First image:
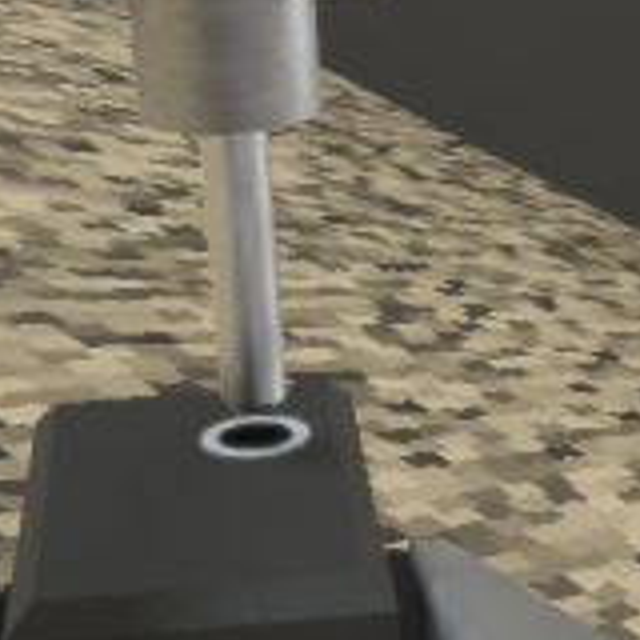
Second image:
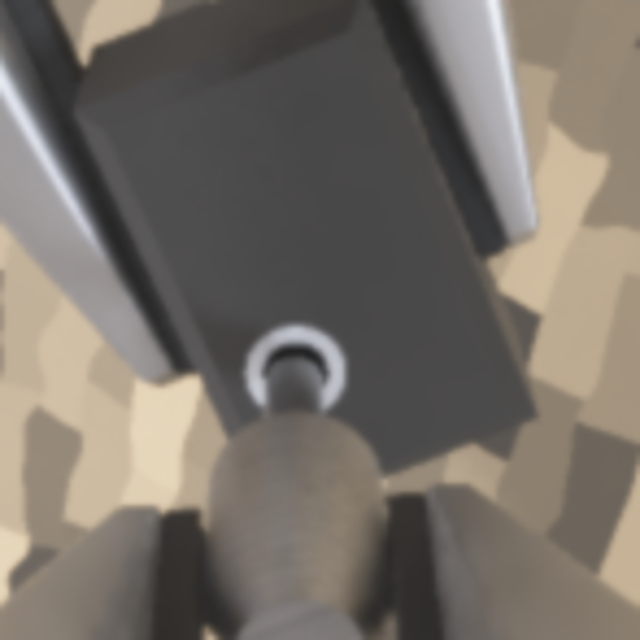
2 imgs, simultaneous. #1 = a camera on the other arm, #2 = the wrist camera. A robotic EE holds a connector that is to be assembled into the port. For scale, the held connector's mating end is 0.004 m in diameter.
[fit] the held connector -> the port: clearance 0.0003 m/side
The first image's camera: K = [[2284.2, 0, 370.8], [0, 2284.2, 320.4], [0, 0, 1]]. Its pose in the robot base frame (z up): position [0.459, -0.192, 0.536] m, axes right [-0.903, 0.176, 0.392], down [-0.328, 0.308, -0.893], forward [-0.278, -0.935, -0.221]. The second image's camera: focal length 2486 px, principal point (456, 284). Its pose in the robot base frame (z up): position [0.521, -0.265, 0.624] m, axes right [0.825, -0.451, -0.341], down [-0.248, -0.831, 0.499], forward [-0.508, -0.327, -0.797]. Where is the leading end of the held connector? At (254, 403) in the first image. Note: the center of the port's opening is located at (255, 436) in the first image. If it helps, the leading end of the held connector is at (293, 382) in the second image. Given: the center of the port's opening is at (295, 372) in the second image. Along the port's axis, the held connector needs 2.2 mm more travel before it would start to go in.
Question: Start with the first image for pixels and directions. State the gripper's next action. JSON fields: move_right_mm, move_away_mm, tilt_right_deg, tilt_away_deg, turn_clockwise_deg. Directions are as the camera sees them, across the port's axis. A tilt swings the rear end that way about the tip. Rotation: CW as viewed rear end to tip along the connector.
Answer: {"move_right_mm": -0.1, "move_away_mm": 0.2, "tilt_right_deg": 0, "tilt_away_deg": 0, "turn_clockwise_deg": 0}
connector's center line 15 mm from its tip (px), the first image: (234, 163)
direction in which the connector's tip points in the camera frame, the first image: [0.06, 0.94, 0.32]
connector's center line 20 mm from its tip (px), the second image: (296, 506)
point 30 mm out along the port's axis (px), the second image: (300, 567)
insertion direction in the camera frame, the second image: [-0.07, -0.33, 0.94]
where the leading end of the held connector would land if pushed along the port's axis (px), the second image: (293, 370)
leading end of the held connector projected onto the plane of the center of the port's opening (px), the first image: (257, 437)
